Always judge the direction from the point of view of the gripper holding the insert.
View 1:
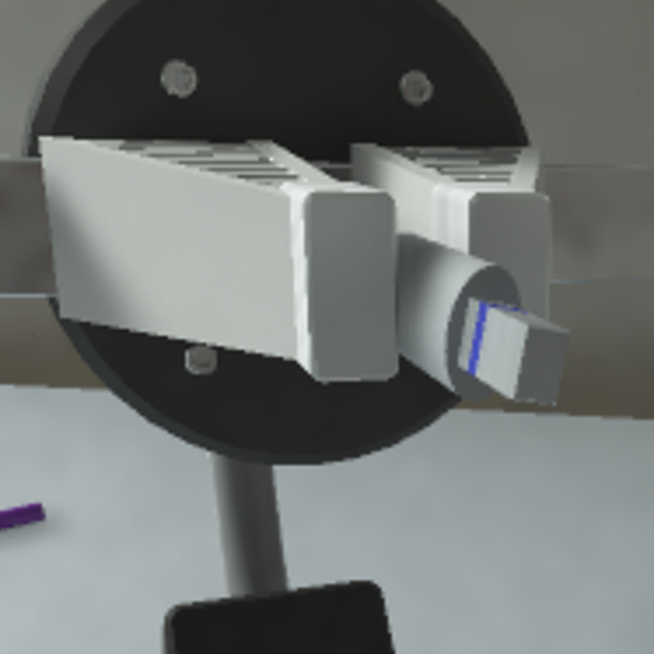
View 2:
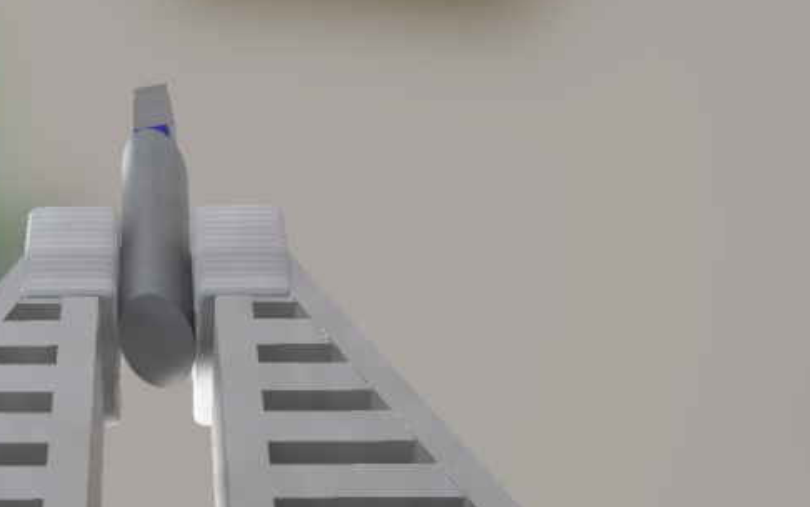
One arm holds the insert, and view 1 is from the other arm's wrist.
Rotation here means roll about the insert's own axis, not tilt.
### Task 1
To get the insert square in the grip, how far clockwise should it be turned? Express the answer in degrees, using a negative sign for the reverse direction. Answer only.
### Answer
11
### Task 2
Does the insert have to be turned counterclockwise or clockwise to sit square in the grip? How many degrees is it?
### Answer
clockwise, 11°
